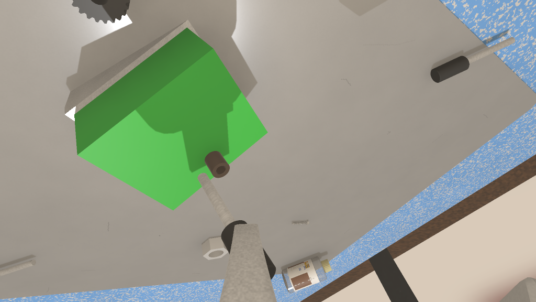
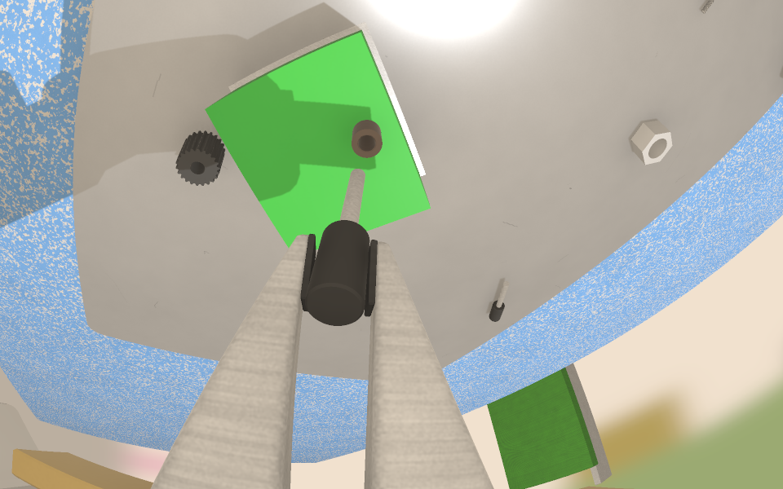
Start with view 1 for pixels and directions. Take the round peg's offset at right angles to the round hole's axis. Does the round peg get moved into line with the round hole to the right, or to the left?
right

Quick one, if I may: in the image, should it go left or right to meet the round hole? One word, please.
right

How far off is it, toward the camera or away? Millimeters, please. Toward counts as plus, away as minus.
+4.8 mm

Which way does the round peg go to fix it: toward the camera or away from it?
Away from the camera, 4.8 mm.

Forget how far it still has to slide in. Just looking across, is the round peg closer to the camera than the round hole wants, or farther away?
closer

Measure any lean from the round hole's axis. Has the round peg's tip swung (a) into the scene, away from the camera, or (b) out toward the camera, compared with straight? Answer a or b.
a

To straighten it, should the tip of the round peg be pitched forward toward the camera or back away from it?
The tip should be pitched forward toward the camera.

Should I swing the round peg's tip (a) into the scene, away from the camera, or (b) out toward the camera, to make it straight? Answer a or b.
b
